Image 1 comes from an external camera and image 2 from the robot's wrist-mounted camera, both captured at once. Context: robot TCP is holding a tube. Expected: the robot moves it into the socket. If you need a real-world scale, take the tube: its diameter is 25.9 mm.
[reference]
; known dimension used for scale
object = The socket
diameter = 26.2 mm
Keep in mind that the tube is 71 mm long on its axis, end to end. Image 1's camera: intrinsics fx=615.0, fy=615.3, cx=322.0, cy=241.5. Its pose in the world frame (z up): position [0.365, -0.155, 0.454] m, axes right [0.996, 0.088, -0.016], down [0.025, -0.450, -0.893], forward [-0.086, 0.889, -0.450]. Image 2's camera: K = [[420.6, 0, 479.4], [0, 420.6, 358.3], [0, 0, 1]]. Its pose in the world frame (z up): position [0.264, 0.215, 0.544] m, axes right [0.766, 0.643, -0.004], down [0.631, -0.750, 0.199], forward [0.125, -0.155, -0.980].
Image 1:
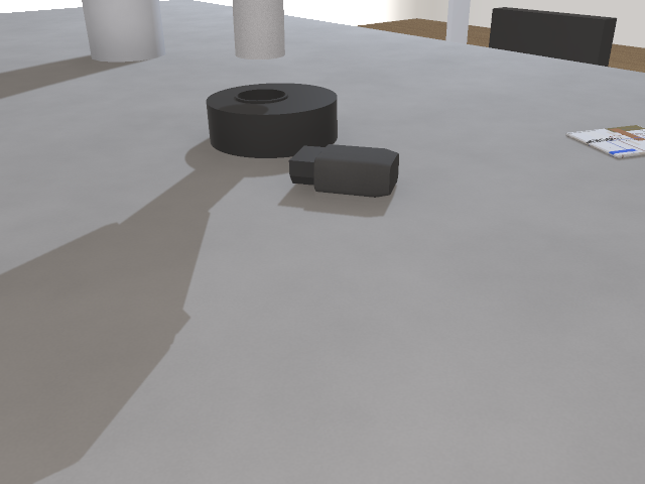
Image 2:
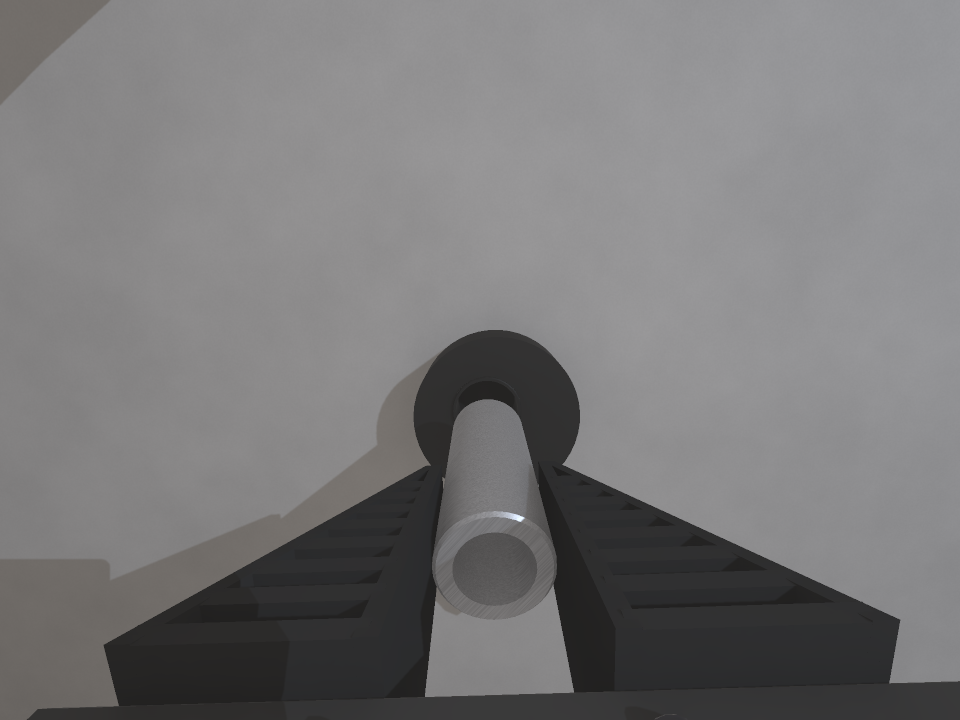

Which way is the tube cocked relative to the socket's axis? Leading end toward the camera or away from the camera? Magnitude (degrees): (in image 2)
Toward, 1 degree
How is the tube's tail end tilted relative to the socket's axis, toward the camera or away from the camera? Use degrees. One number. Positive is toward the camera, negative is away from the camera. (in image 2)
-1
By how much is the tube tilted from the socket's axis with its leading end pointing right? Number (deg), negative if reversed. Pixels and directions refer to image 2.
0
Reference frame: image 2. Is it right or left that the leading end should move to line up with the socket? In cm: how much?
0.00 cm
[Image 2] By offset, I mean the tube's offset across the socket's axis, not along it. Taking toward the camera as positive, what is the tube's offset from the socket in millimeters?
-1.2 mm
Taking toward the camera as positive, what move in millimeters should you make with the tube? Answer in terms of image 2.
1.2 mm
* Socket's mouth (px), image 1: (261, 94)
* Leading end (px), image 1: (260, 54)
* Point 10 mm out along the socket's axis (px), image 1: (260, 75)
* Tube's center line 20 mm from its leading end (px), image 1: (258, 14)
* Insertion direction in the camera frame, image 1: [0.02, 0.89, 0.45]
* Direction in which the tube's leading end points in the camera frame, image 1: [0.00, 0.89, 0.47]
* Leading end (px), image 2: (487, 432)
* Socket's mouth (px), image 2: (486, 411)
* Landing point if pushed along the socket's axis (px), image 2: (487, 413)
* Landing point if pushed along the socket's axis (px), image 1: (262, 95)
